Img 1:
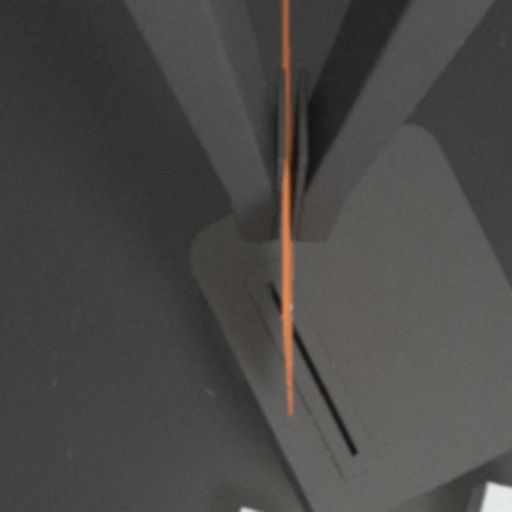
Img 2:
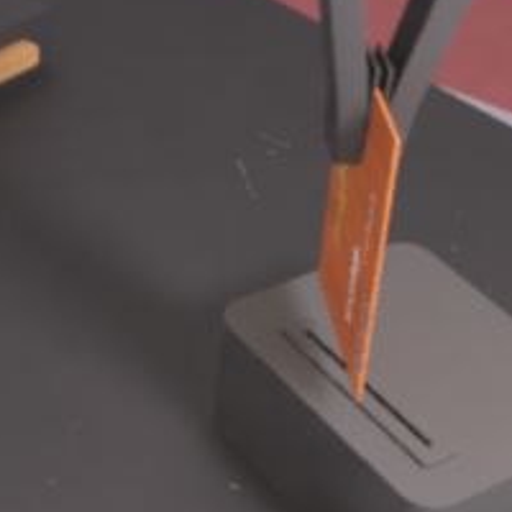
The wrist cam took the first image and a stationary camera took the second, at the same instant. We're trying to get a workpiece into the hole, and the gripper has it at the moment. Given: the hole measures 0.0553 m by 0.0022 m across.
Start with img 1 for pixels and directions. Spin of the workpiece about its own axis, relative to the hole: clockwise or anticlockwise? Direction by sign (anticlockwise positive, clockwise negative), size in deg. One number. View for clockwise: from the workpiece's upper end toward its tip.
-27

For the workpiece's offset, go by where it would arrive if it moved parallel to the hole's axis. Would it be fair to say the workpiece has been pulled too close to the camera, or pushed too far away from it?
pushed

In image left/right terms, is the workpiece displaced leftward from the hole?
Yes

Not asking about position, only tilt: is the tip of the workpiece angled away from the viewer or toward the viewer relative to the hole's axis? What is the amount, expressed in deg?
1 degree away

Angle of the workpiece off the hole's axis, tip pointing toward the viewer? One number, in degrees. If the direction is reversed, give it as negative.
-1
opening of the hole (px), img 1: (312, 368)
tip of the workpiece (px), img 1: (291, 315)
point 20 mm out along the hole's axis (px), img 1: (315, 348)
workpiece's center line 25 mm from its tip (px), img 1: (290, 283)
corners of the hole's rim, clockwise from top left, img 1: (265, 284), (272, 281), (358, 452), (352, 456)
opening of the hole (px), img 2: (365, 385)
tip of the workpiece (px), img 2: (338, 336)
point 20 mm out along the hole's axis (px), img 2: (375, 331)
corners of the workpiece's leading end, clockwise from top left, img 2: (319, 280), (322, 280), (358, 397), (355, 397)
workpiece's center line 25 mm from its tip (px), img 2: (347, 267)
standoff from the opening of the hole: 7.6 mm
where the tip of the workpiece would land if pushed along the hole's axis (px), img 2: (334, 356)
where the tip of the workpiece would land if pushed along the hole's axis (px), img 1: (290, 324)

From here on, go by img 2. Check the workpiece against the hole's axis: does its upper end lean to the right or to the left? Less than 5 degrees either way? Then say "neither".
neither

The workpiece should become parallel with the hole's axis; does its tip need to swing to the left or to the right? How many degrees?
1 degree left
